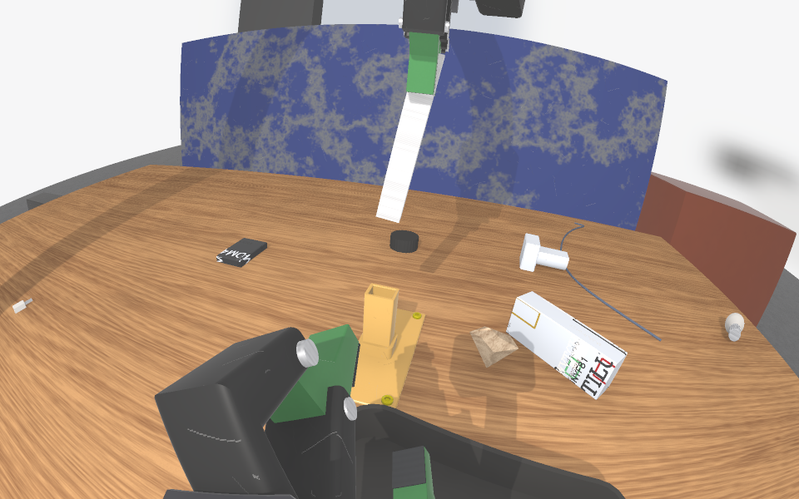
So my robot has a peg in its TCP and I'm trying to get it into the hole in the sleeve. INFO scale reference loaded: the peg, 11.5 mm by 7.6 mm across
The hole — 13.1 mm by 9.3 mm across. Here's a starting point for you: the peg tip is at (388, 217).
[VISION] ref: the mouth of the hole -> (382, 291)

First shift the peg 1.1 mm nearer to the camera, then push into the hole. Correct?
Not yet. That move goes the wrong way. Swing the peg's rear end 9° to the left, pivoting on its bottom. Turn it 5° clockwise, as seen from its rear end. Move the peg 1.1 mm further from the camera. Then guide it straight in.
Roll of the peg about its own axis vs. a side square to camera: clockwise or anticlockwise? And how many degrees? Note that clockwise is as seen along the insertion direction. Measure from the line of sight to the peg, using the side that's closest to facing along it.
Clockwise, 5°
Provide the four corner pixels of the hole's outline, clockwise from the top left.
(373, 285), (395, 289), (391, 298), (368, 293)
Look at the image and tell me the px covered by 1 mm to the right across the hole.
1.8
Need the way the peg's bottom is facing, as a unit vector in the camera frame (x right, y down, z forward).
[-0.24, 0.87, 0.43]
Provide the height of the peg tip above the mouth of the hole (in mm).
43.6 mm
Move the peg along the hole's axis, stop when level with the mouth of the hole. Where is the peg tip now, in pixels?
(382, 292)
